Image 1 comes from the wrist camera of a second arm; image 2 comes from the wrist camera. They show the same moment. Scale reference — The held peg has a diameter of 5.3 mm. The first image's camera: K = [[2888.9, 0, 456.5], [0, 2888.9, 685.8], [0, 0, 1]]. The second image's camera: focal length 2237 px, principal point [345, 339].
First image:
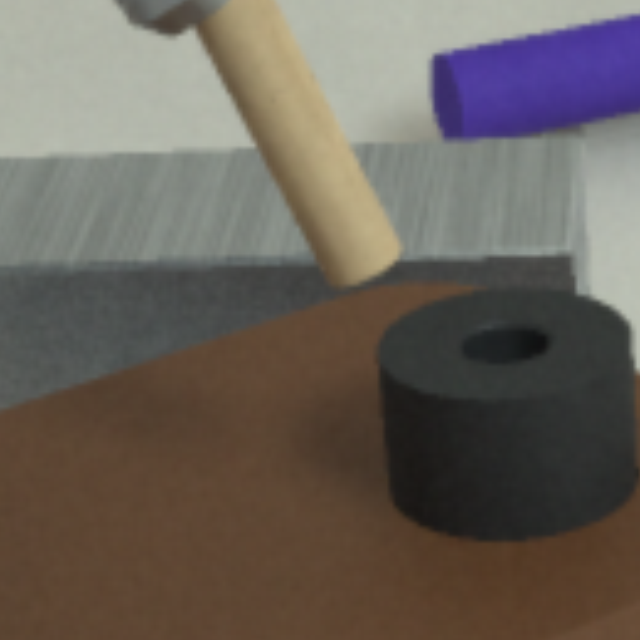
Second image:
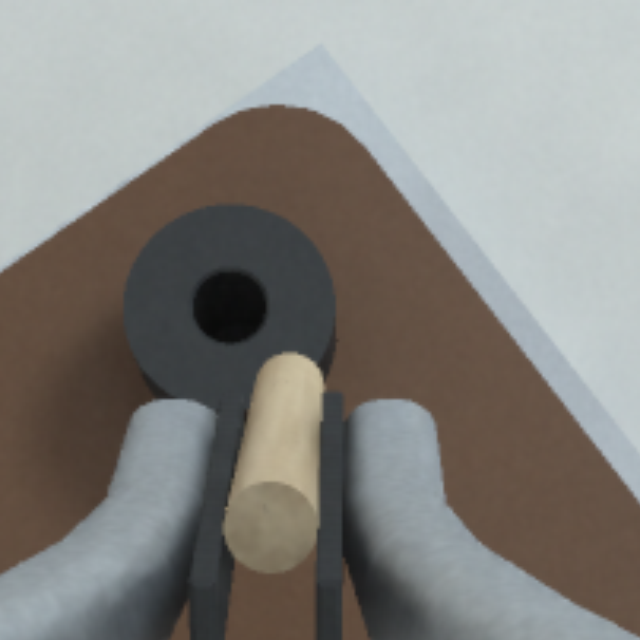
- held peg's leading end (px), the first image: [364, 265]
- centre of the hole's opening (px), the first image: [504, 341]
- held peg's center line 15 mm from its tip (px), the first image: [259, 62]
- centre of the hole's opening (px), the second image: [229, 306]
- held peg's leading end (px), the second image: [289, 386]
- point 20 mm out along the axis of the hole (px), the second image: [215, 242]
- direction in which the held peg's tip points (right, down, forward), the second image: [0.00, -0.15, 0.99]
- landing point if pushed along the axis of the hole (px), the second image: [292, 407]
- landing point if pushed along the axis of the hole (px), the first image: [375, 380]
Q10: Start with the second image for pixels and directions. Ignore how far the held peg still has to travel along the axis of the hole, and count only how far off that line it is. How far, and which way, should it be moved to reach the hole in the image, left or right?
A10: 5.2 mm left
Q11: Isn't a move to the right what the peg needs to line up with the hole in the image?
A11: No
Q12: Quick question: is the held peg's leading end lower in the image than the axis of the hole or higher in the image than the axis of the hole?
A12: lower
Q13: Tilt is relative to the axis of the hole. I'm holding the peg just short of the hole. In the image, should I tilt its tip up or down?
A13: Down
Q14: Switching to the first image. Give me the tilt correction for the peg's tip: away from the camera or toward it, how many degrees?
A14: Away from the camera, 2°
